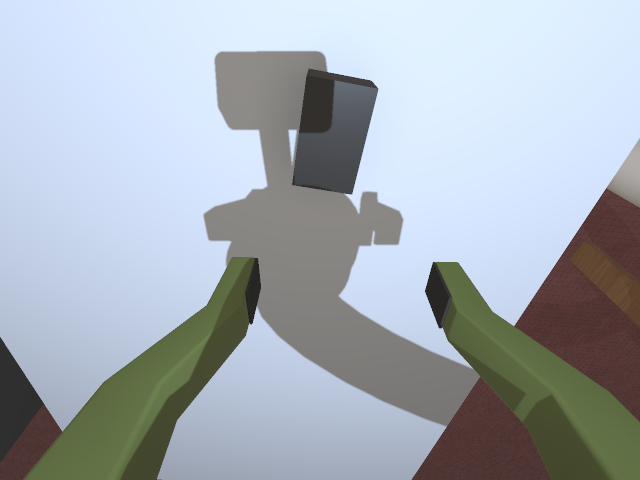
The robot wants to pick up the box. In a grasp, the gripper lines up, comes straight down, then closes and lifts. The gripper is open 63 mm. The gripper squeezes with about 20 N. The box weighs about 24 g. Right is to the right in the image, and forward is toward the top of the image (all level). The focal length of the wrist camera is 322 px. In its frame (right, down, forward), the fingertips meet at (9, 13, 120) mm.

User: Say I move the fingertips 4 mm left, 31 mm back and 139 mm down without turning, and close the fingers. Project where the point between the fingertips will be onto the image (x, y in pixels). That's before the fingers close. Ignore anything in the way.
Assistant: (327, 191)

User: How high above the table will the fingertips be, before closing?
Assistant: 7 mm

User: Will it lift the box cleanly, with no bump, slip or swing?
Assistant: No
